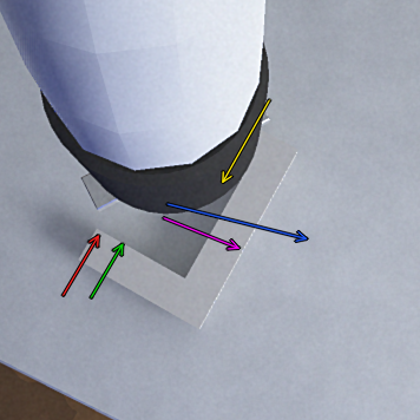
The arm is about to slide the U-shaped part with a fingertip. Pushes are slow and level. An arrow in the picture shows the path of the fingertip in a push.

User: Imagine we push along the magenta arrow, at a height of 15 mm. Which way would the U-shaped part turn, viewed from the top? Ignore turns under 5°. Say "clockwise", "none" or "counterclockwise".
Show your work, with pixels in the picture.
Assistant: The push goes from (163, 218) to (238, 248).
In the picture, it goes mostly right.
The center of mass is at (204, 214).
The push's line passes below the center of mass.
Pushing right, below the center of mass, turns it counterclockwise.
Answer: counterclockwise
